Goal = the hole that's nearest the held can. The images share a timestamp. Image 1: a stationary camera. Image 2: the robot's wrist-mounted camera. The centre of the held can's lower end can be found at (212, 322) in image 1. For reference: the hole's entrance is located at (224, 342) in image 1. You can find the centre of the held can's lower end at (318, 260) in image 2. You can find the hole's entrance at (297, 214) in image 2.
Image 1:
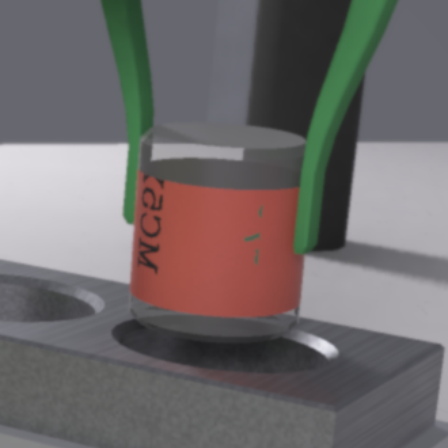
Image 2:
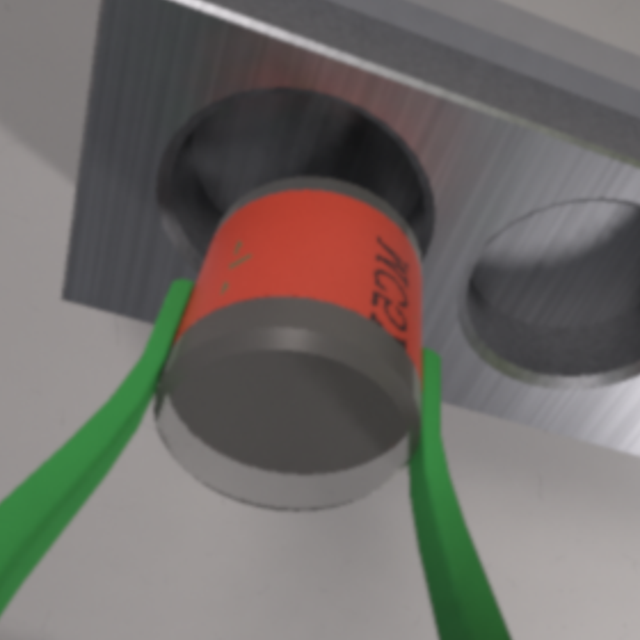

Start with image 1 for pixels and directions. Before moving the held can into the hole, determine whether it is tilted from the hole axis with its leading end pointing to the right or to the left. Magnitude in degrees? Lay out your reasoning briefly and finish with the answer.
Leading end at (212, 322)
30 mm back along its center line: (223, 191)
If it were straight, that would be at (225, 190)
The difference has a component of 2.7 px to the left
At about 4.52 px/mm, that's 2.7 / 4.52 = 0.6 mm
Its rear end leans asin(0.6 / 30) = 1° that way, so its leading end points to the right
Final answer: Right, 1°
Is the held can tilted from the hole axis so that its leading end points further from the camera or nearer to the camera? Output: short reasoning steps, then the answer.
Leading end at (212, 322)
30 mm back along its center line: (223, 191)
If it were straight, that would be at (225, 190)
The difference has a component of 0.6 px nearer to the camera
At about 0.68 px/mm, that's 0.6 / 0.68 = 0.9 mm
Its rear end leans asin(0.9 / 30) = 2° that way, so its leading end points further from the camera
Final answer: Further
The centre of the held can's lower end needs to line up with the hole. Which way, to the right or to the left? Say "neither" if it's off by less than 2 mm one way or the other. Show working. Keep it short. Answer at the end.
Leading end at (212, 322), hole at (224, 342)
Gap along the axis ≈ 2.2 mm
Pushed straight in, it lands at (211, 331)
Its miss has a component of 14.1 px to the left
Scale that way ≈ 4.48 px/mm
Offset = 14.1 / 4.48 = 3.1 mm
Final answer: Right
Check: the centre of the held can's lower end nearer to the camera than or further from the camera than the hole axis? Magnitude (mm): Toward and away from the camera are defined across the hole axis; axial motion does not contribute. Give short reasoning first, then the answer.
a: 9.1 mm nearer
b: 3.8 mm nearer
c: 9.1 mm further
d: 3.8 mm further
Image 1: leading end at (212, 322), hole at (224, 342)
Image 2: leading end at (318, 260), hole at (297, 214)
Let g be the gap along the axis, d the offset away from image 1's camera, and s the offset to the right in image 1
s ≈ -3.2 mm
In image 1 it looks 4.3 mm out along the axis: 0.97 g + 0.23 d = 4.3
In image 2 it looks 7.4 mm out along the axis: 0.59 g + 0.76 d + 0.26 s = 7.4
Solving: g = 2.3 mm, d = 9.1 mm
Final answer: c
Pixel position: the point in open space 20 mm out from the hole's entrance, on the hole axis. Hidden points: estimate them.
(233, 253)
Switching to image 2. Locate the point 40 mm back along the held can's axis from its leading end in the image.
(289, 423)
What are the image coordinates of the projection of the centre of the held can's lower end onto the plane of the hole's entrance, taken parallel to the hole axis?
(320, 253)
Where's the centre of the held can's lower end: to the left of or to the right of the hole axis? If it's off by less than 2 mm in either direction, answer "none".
Right
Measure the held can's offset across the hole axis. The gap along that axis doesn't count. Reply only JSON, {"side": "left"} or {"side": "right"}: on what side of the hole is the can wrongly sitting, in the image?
{"side": "right"}
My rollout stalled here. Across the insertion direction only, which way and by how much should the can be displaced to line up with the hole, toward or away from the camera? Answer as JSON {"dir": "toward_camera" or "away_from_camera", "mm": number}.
{"dir": "toward_camera", "mm": 7.8}
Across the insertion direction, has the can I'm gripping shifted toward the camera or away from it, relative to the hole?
It has shifted away from the camera.
